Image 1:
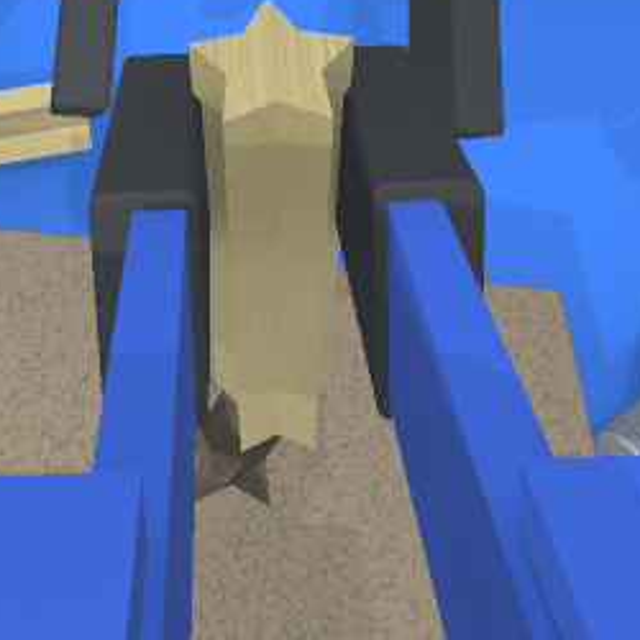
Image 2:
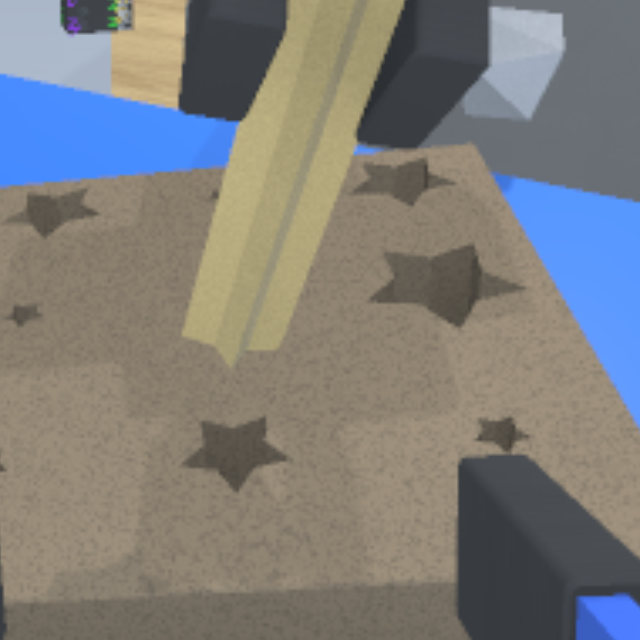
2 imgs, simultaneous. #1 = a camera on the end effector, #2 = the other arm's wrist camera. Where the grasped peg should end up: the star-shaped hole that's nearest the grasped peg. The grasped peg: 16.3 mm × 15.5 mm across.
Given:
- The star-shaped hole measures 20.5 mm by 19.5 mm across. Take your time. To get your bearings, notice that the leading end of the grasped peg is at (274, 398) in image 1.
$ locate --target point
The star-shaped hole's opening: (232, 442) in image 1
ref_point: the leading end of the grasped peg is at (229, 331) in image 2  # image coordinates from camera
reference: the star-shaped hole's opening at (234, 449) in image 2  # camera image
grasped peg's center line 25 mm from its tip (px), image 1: (273, 311)
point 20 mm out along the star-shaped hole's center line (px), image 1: (268, 411)
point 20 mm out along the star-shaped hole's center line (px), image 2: (225, 364)
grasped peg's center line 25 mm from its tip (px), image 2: (267, 214)
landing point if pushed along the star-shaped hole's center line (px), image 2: (241, 449)
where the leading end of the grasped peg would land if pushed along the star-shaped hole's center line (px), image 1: (224, 442)

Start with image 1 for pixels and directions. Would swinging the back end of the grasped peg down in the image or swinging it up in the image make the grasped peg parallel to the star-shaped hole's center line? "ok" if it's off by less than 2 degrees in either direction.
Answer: down

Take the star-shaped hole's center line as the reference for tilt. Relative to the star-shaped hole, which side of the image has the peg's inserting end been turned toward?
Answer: Right
